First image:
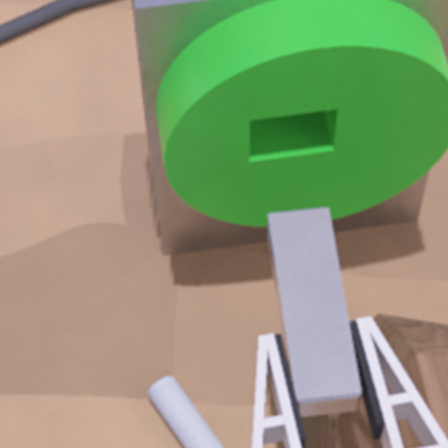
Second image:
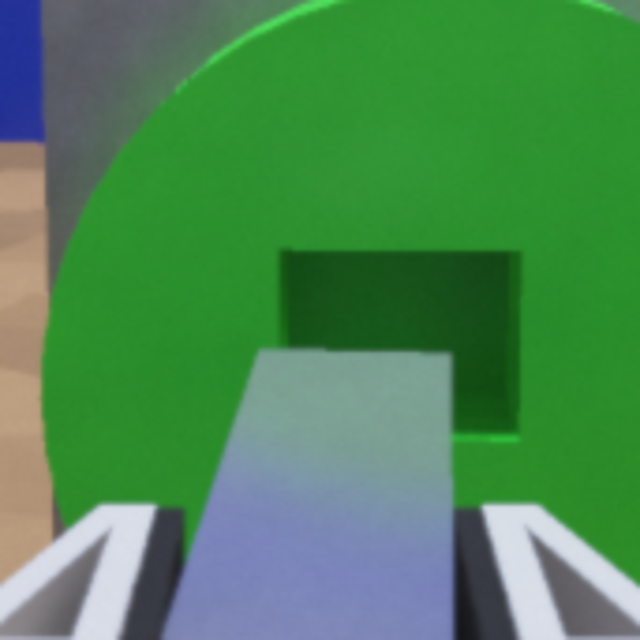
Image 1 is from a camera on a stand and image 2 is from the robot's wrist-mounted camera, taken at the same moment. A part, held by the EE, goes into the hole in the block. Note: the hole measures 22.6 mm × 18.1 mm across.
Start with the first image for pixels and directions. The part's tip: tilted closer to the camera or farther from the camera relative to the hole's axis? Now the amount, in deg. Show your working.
Tip at (296, 218)
30 mm back along its center line: (314, 328)
If it were straight, that would be at (319, 324)
The difference has a component of 2.9 px farther from the camera
At about 1.87 px/mm, that's 2.9 / 1.87 = 1.6 mm
Its rear end leans asin(1.6 / 30) = 3° that way, so its tip points closer to the camera
Final answer: 3 degrees closer
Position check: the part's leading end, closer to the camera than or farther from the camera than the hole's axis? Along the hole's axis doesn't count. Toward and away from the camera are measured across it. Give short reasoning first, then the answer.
The first image: tip at (296, 218), hole at (292, 135)
The second image: tip at (355, 412), hole at (399, 345)
Let g be the gap along the axis, d the offset away from the first image's camera, and s the offset to the right in the first image
s ≈ -3.4 mm
In the first image it looks 20.2 mm out along the axis: 0.82 g + 0.57 d = 20.2
In the second image it looks 5.1 mm out along the axis: 0.25 g + 0.96 d - 0.11 s = 5.1
Solving: g = 25.9 mm, d = -1.8 mm
Final answer: Closer
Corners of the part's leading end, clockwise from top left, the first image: (270, 212), (325, 207), (322, 224), (269, 230)
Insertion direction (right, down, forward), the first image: [-0.14, -0.86, 0.49]
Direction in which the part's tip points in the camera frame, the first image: [-0.11, -0.89, 0.43]
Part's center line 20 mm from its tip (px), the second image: (340, 514)
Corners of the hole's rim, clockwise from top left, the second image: (278, 249), (521, 251), (518, 441), (279, 438)
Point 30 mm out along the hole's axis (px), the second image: (402, 444)
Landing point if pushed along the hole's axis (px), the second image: (359, 331)
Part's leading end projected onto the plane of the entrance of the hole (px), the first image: (278, 134)
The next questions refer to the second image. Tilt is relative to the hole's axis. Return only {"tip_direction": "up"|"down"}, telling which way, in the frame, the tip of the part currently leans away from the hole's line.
{"tip_direction": "up"}
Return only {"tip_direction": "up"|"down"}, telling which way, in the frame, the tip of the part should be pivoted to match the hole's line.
{"tip_direction": "down"}
